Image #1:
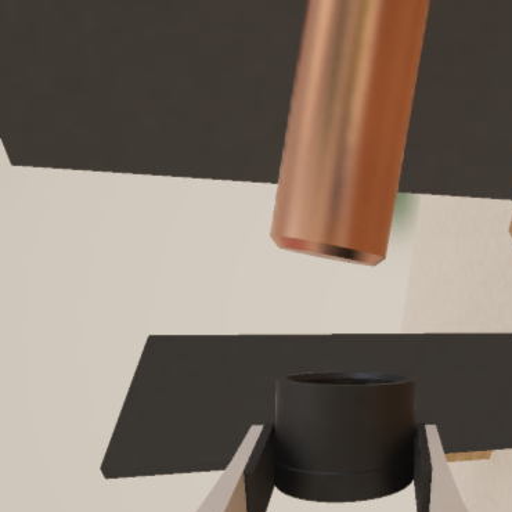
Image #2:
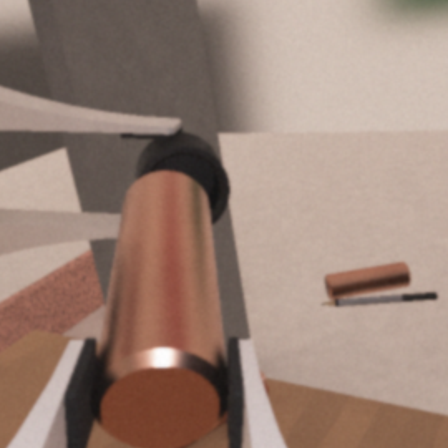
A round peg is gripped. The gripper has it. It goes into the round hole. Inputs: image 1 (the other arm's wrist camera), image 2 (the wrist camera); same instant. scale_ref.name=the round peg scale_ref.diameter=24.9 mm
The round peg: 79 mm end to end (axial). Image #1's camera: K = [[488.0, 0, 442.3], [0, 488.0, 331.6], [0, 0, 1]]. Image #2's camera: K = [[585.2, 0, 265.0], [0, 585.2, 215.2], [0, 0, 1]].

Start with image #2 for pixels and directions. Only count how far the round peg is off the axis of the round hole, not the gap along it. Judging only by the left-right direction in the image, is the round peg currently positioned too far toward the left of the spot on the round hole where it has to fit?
Yes
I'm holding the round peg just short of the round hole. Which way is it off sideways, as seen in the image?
Left.
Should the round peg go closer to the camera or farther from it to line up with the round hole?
Farther
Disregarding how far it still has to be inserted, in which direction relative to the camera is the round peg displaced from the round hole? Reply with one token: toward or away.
toward
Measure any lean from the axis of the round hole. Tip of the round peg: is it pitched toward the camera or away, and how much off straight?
Toward, 7.5°
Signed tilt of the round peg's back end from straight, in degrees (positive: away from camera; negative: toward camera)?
+7.5°
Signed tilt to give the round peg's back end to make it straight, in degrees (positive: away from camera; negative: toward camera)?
-7.5°
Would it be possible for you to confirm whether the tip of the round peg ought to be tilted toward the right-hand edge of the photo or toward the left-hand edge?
It ought to be tilted toward the left-hand edge.
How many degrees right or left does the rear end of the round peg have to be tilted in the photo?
6.1° right.
